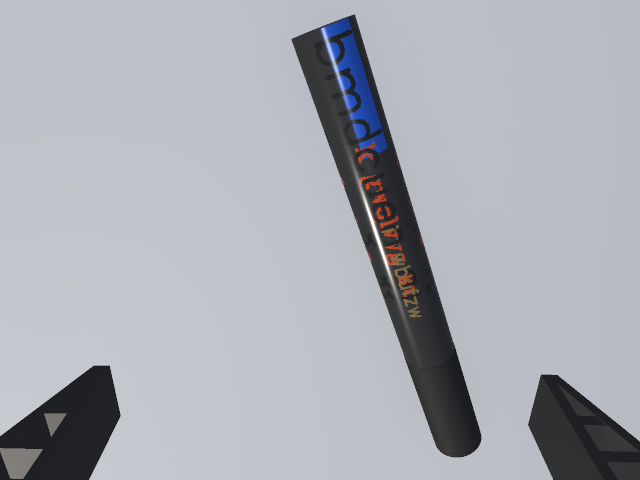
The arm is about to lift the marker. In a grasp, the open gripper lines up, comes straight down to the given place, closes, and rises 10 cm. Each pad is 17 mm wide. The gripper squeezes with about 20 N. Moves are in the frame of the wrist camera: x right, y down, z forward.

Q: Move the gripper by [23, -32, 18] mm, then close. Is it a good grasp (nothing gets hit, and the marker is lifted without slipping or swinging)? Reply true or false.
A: true

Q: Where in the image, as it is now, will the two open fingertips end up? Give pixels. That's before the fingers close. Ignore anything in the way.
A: [217, 265] and [585, 271]

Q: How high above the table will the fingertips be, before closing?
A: 6 mm

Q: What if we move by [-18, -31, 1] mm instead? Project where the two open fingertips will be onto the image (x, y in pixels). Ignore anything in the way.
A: [51, 271] and [464, 278]

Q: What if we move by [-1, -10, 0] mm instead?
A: [109, 354] and [528, 362]

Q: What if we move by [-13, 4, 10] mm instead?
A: [83, 393] and [470, 401]
